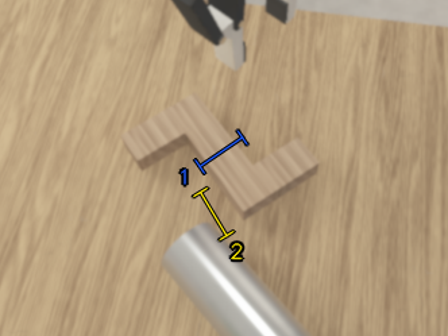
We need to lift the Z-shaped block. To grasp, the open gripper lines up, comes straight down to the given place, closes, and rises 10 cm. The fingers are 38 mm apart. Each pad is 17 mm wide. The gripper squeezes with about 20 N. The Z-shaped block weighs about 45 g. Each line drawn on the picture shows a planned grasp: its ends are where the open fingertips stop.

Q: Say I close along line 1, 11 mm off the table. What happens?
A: It's held firmly, and lifts cleanly.
